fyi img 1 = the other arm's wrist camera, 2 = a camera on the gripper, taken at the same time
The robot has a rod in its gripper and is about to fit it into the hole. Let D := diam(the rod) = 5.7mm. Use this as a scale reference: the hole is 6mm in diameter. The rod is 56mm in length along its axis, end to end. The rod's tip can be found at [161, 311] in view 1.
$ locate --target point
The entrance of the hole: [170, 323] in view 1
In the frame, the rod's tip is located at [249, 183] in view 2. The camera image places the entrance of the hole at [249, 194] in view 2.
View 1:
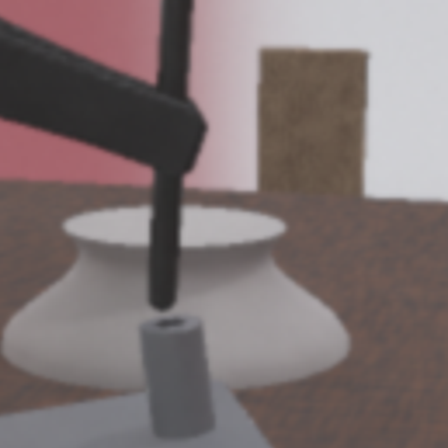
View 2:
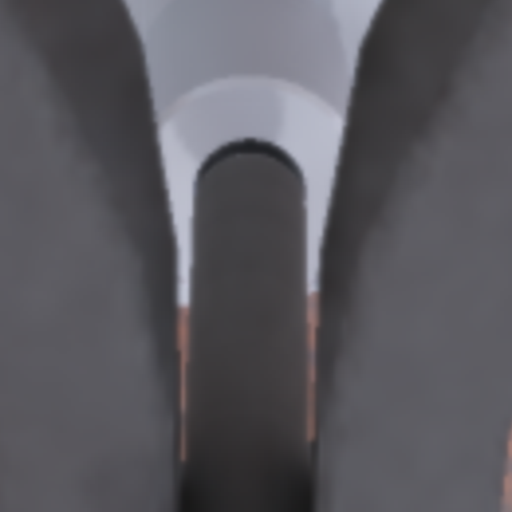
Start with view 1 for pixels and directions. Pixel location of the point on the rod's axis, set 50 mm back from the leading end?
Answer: [175, 29]
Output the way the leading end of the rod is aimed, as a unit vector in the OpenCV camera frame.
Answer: [-0.10, 0.91, 0.40]
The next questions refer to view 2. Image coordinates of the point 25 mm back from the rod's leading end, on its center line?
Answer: [246, 446]
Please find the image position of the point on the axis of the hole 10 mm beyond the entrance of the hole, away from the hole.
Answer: [253, 256]
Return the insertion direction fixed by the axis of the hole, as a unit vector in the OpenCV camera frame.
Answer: [-0.02, -0.43, 0.90]
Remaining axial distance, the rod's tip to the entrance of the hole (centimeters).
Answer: 0.25 cm
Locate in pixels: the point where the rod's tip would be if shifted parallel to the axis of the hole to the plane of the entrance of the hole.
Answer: [248, 169]
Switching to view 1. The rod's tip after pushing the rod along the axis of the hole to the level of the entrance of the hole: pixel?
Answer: [163, 323]
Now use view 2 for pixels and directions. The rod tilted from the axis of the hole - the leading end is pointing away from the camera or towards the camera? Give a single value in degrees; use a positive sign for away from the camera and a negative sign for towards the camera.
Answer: -10
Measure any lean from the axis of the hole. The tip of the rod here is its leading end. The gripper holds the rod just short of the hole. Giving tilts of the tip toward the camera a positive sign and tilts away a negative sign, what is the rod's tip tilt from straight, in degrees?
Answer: +10°
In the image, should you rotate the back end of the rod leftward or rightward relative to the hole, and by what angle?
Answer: Rightward, 2°
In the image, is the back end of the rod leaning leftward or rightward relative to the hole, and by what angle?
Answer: Leftward, 2°
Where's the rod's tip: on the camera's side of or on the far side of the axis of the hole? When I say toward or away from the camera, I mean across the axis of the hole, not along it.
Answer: Camera's side
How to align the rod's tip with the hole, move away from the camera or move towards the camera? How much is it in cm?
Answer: Away, 0.13 cm
